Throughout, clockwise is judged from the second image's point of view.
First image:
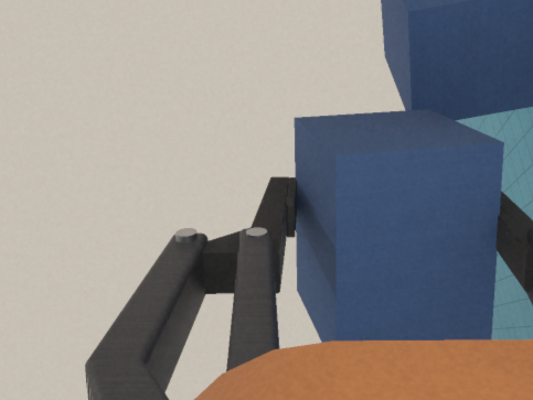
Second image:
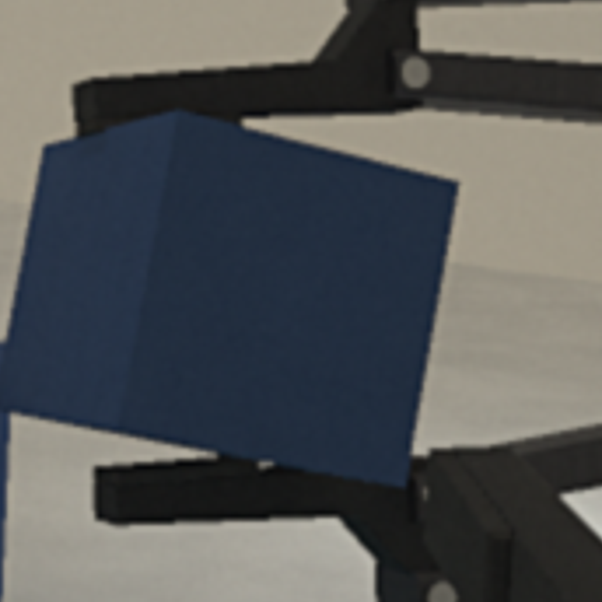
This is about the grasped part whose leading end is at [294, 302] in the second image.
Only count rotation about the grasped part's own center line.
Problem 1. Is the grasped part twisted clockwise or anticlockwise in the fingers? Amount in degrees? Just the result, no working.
Clockwise, 15°
